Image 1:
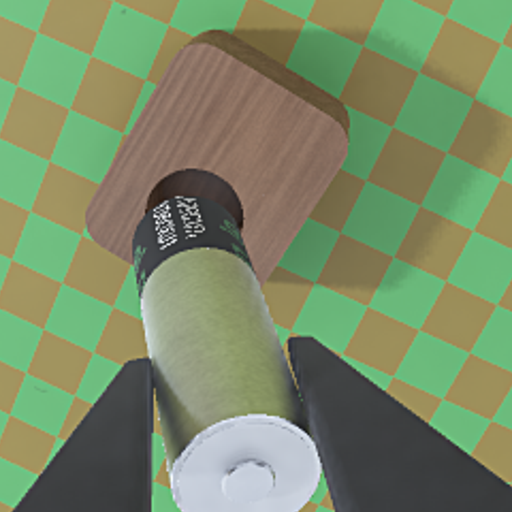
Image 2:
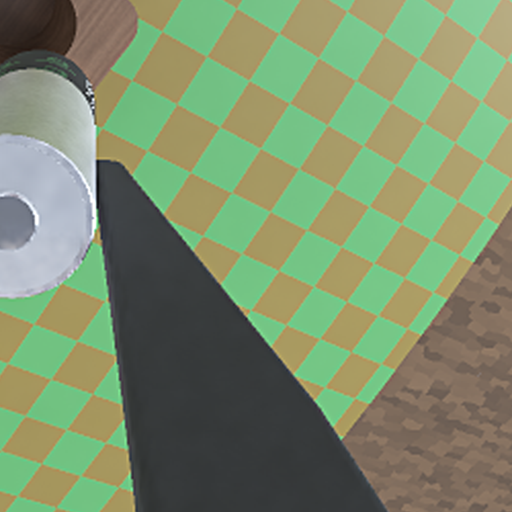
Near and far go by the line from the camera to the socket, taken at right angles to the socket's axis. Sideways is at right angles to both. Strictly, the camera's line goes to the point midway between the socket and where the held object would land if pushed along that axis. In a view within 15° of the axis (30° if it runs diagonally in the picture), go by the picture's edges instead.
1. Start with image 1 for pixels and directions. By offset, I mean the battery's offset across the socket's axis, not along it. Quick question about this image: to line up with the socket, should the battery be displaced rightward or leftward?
It should be displaced leftward.
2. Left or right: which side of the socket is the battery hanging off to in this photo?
right
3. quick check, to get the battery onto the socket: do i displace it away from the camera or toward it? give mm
away from the camera, 6.3 mm
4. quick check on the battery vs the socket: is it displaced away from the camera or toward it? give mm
toward the camera, 6.3 mm
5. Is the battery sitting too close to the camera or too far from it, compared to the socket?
Too close
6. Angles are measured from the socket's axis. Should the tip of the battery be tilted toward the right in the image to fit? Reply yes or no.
yes
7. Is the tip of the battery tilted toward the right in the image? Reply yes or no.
no
